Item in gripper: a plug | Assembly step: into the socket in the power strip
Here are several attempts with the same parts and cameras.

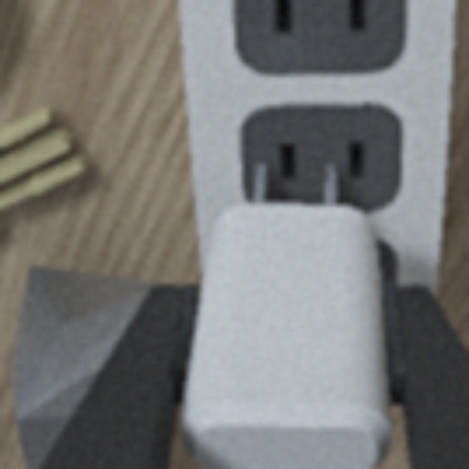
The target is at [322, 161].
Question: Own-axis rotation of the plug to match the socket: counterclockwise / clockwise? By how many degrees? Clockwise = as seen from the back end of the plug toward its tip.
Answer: counterclockwise, 1.2 deg
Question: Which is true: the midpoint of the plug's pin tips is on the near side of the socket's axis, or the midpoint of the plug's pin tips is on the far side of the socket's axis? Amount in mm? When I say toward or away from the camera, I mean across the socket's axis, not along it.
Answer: far side, 3 mm
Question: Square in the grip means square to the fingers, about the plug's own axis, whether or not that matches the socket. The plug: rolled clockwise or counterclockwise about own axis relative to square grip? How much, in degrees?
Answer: 0.0 deg
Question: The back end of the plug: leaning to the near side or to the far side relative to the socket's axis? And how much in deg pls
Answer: far side, 4.1 deg

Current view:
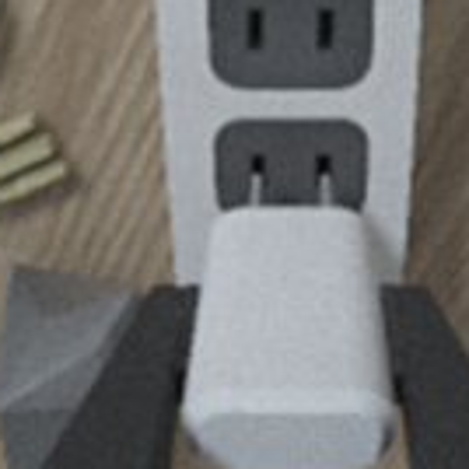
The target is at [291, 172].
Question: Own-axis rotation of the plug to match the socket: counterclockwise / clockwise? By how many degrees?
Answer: 0.0 deg
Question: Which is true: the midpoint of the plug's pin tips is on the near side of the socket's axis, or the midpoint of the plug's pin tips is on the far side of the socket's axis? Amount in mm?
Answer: 0 mm
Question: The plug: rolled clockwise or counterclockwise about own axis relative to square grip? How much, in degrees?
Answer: 0.0 deg
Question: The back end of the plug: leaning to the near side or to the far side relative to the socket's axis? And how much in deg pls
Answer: 0.0 deg

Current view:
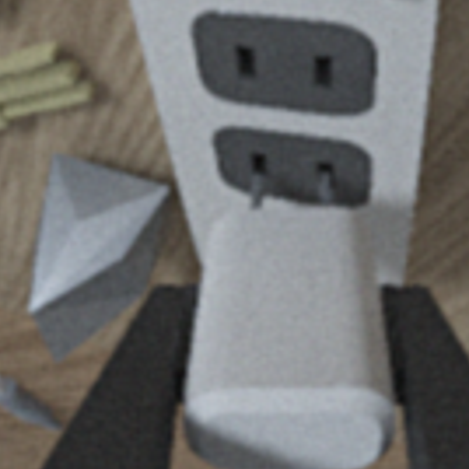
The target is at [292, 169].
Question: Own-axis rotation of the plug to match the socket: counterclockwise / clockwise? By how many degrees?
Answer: clockwise, 1.7 deg
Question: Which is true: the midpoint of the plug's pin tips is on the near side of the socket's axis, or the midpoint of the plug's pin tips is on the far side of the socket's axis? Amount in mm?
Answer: far side, 2 mm
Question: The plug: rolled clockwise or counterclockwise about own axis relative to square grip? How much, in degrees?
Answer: counterclockwise, 1.7 deg
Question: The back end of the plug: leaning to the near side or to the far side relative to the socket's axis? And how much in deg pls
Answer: near side, 27.4 deg

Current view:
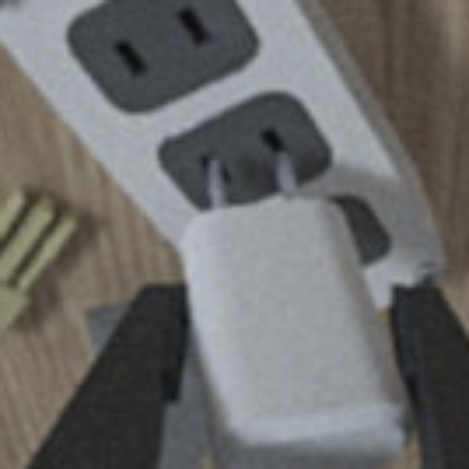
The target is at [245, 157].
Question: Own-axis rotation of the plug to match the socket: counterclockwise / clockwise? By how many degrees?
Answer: counterclockwise, 27.4 deg
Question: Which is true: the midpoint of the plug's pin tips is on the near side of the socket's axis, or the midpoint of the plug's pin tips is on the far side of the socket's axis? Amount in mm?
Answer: 0 mm
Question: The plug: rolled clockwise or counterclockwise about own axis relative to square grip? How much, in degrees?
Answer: clockwise, 0.2 deg
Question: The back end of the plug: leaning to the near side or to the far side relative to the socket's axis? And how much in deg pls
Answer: near side, 2.1 deg

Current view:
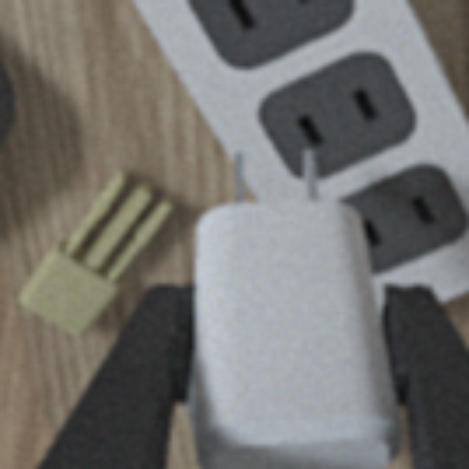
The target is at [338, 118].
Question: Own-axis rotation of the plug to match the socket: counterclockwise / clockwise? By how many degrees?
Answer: counterclockwise, 27.6 deg
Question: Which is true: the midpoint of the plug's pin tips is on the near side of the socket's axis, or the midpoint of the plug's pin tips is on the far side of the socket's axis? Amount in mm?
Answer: near side, 2 mm
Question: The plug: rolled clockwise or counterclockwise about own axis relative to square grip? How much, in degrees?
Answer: clockwise, 0.4 deg
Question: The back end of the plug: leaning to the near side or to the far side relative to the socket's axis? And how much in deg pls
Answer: far side, 9.9 deg

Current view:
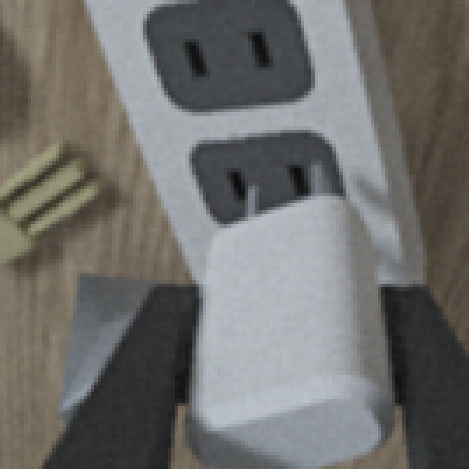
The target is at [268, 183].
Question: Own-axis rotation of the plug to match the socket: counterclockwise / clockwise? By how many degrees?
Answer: clockwise, 9.3 deg
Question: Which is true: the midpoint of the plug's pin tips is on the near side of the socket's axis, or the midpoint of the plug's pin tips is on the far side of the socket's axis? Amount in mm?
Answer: near side, 6 mm
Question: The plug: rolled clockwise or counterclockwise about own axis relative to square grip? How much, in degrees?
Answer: counterclockwise, 22.7 deg
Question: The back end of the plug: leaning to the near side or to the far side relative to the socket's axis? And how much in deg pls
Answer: near side, 8.8 deg

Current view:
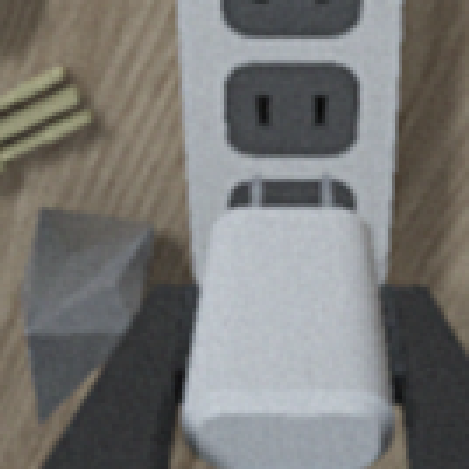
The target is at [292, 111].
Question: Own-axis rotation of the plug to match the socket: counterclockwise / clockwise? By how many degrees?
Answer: 0.0 deg
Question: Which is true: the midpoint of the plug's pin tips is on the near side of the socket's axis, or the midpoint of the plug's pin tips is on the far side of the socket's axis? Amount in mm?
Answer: 0 mm
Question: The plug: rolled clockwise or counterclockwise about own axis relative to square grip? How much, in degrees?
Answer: 0.0 deg
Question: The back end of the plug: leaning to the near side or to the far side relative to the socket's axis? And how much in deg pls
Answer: far side, 0.3 deg

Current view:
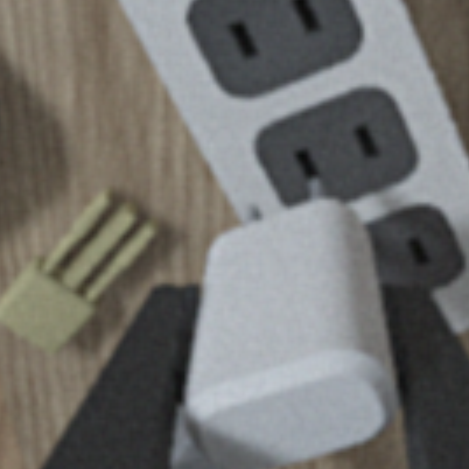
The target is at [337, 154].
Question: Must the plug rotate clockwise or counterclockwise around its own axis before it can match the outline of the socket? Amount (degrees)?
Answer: counterclockwise, 1.7 deg
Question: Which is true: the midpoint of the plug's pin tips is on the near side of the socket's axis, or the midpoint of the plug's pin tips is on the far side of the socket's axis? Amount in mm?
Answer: far side, 5 mm
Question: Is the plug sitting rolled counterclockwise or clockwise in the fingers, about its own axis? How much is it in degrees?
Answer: counterclockwise, 22.4 deg
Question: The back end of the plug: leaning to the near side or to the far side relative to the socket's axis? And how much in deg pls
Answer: near side, 6.0 deg
